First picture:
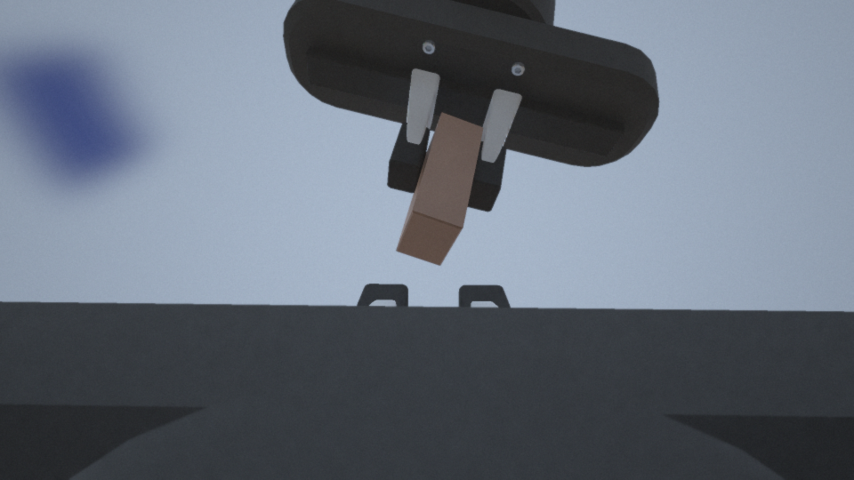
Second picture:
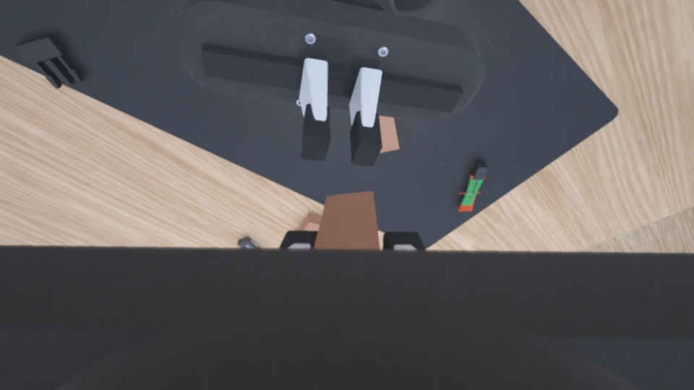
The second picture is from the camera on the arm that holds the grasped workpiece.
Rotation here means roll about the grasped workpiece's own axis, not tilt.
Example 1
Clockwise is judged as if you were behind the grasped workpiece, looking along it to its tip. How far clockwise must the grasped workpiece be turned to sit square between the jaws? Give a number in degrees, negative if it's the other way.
7

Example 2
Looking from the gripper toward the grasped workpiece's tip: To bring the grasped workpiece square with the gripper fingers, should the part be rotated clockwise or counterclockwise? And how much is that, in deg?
7 degrees clockwise

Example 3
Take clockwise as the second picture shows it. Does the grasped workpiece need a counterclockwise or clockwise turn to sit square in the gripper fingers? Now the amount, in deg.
7 degrees clockwise

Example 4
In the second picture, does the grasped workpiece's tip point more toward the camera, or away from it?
Away

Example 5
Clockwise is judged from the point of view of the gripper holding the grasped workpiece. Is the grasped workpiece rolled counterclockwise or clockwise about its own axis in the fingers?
Counterclockwise
